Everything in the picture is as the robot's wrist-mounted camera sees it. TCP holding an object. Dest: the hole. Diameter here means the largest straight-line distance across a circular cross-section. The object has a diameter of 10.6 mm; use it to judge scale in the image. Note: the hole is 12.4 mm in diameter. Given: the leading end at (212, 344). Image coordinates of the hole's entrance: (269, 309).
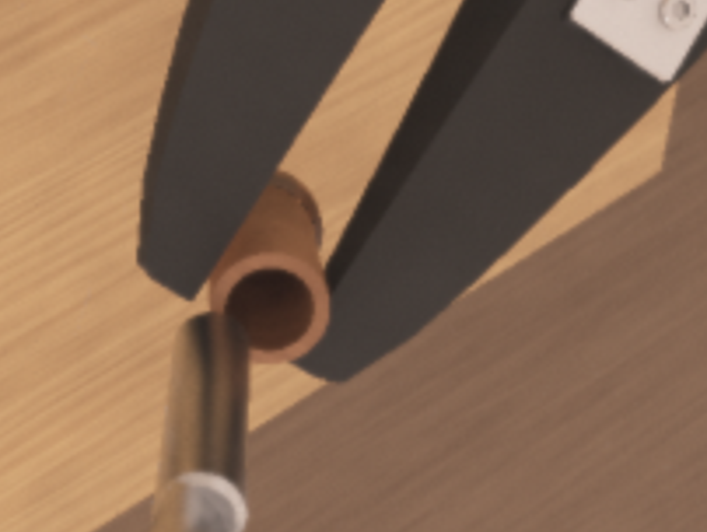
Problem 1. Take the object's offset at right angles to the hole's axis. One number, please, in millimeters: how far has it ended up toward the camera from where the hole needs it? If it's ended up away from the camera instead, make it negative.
-3.6 mm

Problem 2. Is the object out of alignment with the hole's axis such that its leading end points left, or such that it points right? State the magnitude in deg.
3 degrees right
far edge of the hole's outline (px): (273, 350)
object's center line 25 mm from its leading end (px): (206, 424)
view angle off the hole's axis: 23 degrees
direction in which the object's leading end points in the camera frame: [0.06, -0.44, 0.89]
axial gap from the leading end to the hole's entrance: 1.5 mm
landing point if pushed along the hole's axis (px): (211, 340)
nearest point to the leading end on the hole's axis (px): (270, 314)
